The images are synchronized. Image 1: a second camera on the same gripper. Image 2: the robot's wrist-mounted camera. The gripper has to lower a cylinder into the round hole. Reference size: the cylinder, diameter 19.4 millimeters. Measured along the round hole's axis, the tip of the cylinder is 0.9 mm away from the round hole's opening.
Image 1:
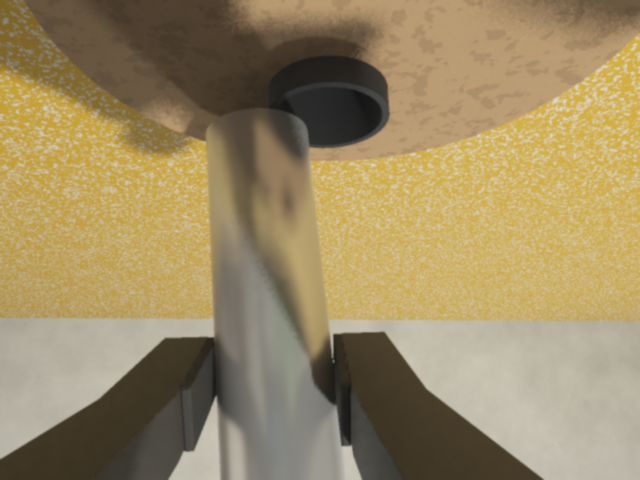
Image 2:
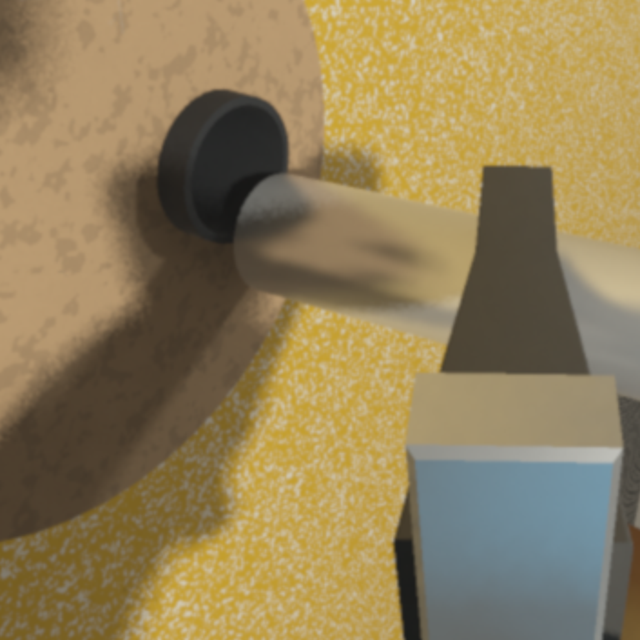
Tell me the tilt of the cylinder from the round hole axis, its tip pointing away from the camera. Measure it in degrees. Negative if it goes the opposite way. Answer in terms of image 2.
3
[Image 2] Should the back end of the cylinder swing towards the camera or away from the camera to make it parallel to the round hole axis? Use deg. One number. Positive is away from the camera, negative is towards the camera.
3
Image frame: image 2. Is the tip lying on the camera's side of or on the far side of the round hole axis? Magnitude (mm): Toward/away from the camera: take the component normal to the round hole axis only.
12.1 mm to the far side
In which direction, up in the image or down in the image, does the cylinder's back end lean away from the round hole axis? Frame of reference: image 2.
Up
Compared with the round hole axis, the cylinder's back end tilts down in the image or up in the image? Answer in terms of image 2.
Up
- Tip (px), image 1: x=257, y=136
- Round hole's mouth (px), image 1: x=328, y=119
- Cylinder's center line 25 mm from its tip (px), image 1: x=266, y=261
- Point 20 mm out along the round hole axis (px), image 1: x=332, y=221
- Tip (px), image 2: x=276, y=232
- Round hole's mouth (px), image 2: x=240, y=171
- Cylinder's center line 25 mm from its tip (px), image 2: x=407, y=265
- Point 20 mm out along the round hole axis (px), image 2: x=351, y=203
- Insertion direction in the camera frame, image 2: [-0.89, -0.26, 0.37]
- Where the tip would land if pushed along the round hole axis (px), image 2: x=272, y=231
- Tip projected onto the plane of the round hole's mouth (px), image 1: x=257, y=132
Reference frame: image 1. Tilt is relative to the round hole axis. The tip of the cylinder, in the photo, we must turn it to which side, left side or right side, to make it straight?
right
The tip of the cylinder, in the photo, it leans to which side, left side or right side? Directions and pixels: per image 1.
left
